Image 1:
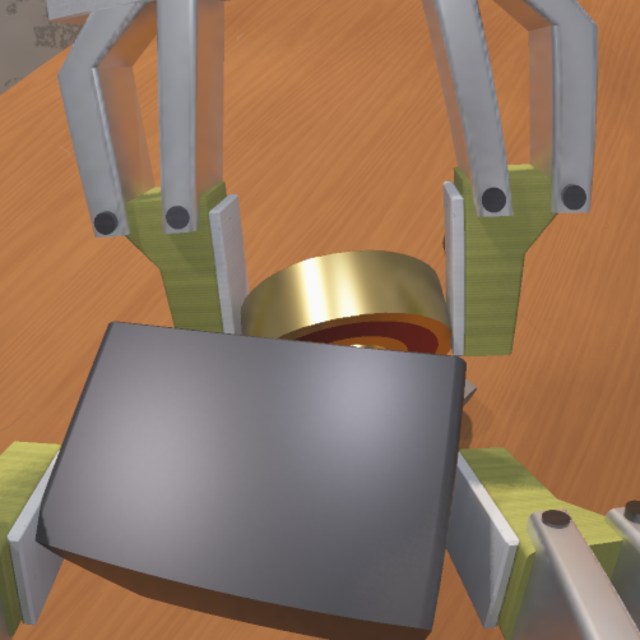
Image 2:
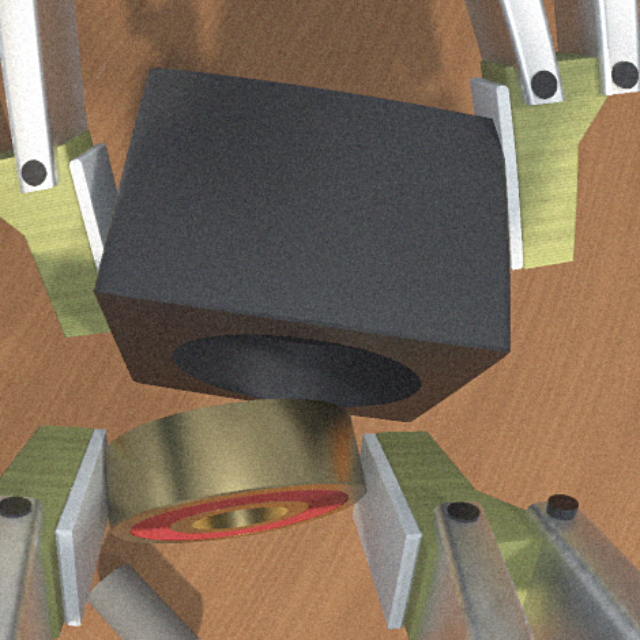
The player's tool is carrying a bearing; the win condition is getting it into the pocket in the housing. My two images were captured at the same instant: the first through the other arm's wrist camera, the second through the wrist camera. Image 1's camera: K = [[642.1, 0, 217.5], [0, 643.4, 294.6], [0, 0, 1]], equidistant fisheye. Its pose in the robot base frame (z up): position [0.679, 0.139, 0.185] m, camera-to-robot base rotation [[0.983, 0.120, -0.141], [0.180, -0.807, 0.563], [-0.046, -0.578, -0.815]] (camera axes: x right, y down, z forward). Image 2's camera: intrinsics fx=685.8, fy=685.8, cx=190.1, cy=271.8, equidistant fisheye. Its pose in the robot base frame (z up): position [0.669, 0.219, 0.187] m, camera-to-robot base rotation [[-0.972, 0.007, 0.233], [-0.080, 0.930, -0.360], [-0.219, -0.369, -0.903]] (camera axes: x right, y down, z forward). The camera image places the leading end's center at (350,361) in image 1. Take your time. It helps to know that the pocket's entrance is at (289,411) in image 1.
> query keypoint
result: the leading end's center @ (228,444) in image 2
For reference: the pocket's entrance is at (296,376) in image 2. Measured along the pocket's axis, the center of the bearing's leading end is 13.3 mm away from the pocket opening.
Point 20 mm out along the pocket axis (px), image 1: (309,324)
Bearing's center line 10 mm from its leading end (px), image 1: (343,317)
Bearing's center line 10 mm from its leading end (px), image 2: (237,501)
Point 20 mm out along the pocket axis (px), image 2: (280,490)
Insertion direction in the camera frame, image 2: [0.17, -0.91, 0.38]
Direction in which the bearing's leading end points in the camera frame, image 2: [-0.13, -0.85, 0.51]
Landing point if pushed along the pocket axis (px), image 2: (240,370)
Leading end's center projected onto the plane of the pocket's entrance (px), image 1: (339,421)
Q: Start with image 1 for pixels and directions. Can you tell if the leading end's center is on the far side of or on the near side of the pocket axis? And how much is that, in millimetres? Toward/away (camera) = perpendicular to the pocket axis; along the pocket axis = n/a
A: Near side, 0.2 mm
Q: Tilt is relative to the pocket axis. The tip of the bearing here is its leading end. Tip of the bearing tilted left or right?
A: Right
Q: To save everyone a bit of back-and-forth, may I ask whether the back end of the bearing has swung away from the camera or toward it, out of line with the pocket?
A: Toward
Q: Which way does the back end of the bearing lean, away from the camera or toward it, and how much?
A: Toward the camera, 4.7 degrees.
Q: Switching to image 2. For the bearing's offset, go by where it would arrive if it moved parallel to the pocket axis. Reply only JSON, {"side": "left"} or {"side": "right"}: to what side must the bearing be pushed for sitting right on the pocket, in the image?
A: {"side": "right"}
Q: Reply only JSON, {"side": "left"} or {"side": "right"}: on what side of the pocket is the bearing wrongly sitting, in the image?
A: {"side": "left"}
